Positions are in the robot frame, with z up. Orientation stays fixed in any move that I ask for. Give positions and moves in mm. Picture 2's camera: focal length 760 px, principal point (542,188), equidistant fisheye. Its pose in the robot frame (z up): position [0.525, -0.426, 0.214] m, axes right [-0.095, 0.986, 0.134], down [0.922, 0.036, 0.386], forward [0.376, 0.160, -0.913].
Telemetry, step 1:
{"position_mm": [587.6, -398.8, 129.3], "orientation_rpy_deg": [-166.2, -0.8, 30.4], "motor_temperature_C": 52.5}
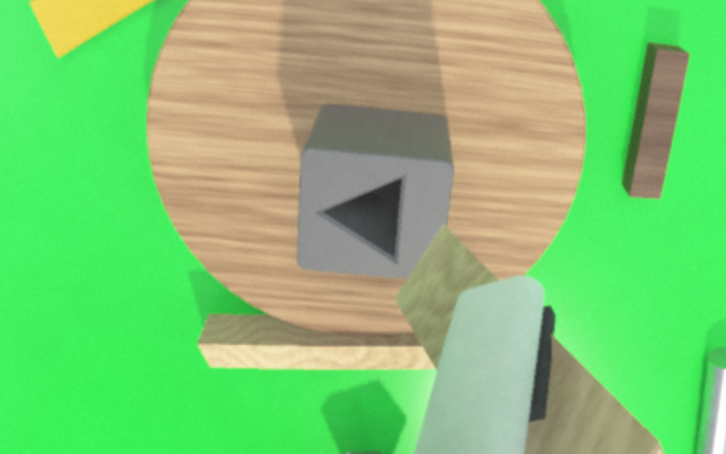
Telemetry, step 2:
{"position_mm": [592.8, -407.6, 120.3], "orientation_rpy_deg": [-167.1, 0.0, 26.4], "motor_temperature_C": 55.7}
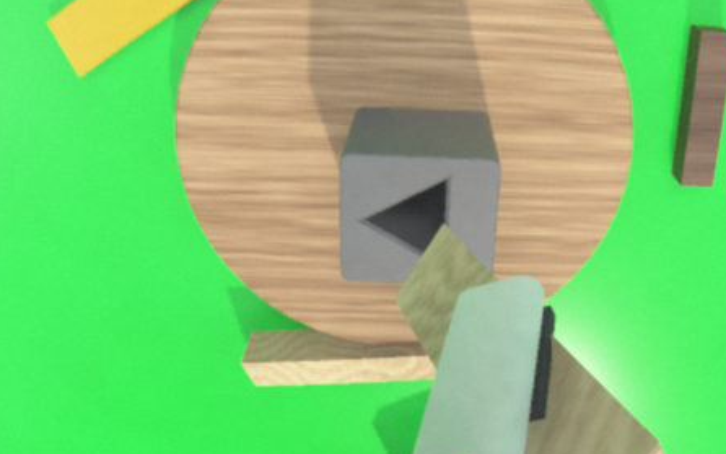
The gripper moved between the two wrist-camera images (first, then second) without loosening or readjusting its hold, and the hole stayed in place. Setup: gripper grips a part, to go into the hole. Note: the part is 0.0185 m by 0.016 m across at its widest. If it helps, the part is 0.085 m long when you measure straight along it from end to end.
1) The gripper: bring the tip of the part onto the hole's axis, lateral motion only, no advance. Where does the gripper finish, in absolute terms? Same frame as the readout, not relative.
[593.1, -412.3, 120.3]

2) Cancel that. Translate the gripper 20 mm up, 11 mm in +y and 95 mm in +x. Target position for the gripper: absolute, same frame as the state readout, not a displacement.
[687.8, -396.6, 140.3]

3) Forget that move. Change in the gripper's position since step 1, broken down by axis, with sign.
[5.2, -8.8, -9.0]

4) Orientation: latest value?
[-167.1, 0.0, 26.4]
